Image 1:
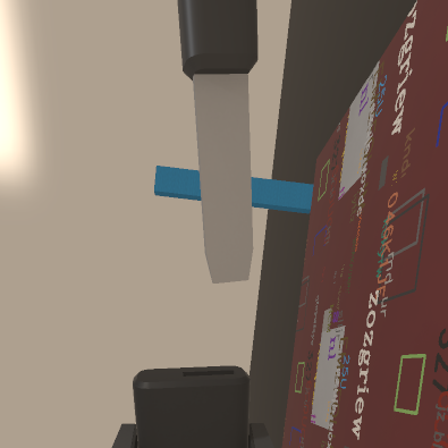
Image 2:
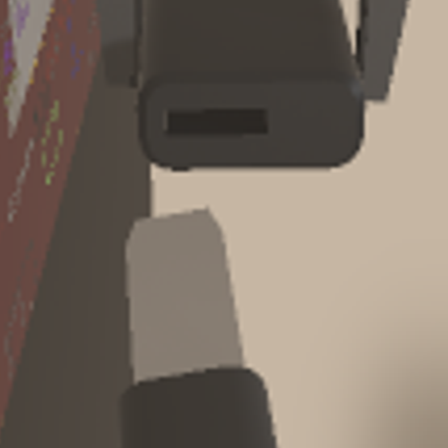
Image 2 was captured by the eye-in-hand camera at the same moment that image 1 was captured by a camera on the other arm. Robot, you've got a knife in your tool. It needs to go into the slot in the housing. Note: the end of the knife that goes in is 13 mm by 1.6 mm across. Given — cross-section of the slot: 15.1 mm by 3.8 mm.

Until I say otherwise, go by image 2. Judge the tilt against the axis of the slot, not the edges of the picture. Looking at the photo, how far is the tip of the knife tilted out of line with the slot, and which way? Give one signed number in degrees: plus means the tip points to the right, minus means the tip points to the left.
-3°

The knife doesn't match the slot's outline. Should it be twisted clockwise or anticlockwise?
clockwise

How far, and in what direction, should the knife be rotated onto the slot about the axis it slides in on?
8 degrees clockwise

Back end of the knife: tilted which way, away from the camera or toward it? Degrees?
Away from the camera, 2°

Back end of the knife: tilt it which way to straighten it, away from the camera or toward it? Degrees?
Toward the camera, 2°

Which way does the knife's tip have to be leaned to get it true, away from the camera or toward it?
Away

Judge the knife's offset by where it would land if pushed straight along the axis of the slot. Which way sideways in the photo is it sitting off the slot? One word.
left

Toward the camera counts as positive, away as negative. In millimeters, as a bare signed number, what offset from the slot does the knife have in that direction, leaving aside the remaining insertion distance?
-3.7

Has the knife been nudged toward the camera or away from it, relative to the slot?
Away from it
